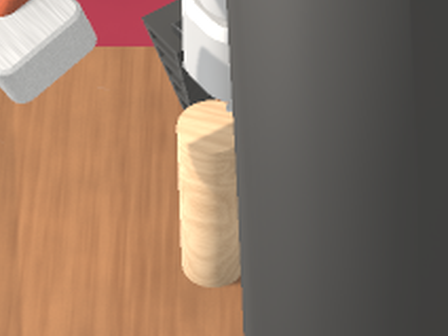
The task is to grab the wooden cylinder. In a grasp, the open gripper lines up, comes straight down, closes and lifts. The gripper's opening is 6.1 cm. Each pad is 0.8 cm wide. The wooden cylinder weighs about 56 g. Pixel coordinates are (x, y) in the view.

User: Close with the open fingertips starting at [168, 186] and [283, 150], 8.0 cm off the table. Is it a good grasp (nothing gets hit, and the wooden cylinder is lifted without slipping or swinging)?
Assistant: Yes
